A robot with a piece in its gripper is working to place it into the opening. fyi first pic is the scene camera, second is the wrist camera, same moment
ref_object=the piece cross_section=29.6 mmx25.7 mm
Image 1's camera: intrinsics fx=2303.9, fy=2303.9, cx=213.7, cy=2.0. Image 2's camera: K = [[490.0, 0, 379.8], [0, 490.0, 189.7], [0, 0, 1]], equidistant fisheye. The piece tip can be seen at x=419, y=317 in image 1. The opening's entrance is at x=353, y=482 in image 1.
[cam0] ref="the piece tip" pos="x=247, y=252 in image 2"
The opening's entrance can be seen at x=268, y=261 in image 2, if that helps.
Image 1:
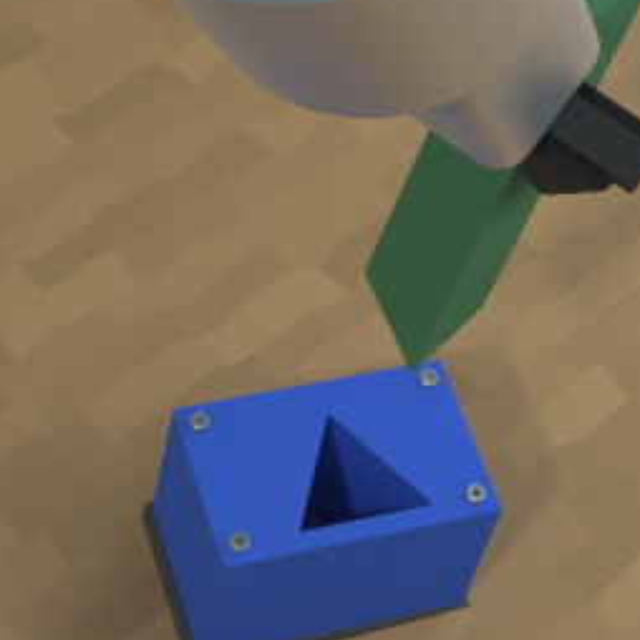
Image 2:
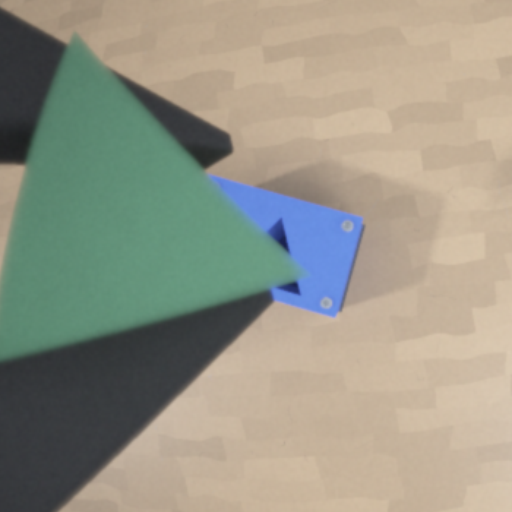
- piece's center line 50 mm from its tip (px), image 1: x=486, y=181
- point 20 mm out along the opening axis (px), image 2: x=259, y=261
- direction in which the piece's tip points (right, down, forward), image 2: [-0.17, 0.15, 0.97]
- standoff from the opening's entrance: 68 mm
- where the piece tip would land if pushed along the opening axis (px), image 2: x=281, y=258
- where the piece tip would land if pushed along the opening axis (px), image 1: x=368, y=467

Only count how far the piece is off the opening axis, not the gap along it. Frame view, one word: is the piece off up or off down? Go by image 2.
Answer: up

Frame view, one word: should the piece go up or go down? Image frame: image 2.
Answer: down

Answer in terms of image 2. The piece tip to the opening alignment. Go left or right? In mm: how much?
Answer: left, 6 mm

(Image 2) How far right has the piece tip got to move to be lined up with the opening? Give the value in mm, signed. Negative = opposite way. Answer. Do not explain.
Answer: -6

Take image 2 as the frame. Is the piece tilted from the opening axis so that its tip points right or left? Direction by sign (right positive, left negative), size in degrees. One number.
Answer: -7

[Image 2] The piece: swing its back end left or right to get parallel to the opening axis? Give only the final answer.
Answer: left

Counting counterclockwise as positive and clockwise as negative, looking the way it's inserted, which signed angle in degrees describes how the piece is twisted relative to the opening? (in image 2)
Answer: 33°

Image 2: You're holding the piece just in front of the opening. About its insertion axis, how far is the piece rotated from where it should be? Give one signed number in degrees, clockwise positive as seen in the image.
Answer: -33°

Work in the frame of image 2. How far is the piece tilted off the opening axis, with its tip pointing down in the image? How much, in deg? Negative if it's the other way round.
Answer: -1
